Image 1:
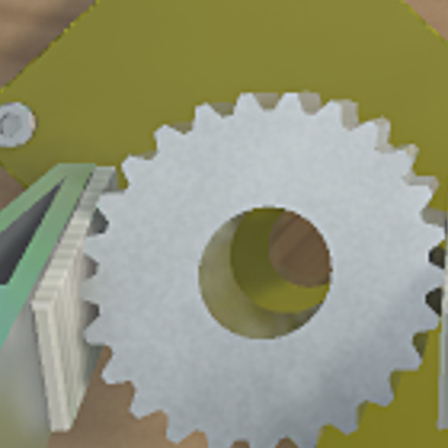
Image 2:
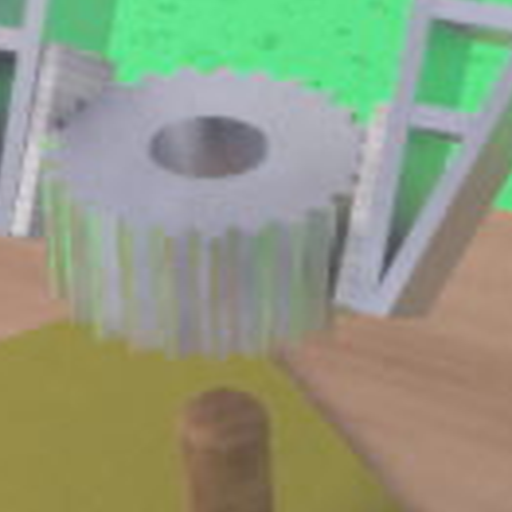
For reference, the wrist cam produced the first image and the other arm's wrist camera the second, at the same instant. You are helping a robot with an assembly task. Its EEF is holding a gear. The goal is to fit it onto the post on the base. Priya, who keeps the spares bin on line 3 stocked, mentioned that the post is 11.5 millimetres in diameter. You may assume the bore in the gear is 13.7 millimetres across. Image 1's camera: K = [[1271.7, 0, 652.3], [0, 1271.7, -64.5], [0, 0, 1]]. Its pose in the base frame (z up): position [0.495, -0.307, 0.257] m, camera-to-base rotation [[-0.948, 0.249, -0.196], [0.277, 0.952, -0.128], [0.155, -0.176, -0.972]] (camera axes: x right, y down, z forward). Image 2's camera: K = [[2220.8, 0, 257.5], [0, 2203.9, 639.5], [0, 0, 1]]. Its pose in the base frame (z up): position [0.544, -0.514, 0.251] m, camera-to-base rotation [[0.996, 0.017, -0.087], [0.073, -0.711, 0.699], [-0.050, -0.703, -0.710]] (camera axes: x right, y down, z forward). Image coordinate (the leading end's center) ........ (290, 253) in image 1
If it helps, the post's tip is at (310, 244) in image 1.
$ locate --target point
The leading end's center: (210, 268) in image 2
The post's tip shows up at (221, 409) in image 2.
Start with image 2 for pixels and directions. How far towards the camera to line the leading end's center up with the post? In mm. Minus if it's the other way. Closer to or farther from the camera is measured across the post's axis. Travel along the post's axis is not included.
-0.3

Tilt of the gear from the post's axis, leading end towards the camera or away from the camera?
Towards

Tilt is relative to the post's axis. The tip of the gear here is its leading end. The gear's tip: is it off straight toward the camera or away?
Toward, by 2°.

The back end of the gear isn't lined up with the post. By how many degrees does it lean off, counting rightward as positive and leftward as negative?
+3°
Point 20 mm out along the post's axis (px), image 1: (292, 254)
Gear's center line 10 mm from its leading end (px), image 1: (275, 264)
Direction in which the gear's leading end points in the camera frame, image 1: [-0.12, 0.12, 0.99]
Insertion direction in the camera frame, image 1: [-0.15, 0.18, 0.97]
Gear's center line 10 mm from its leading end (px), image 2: (209, 194)
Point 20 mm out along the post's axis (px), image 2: (211, 278)
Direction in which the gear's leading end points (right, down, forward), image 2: [0.00, 0.74, 0.68]
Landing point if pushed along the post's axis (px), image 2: (222, 411)
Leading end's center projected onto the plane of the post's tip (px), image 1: (309, 242)
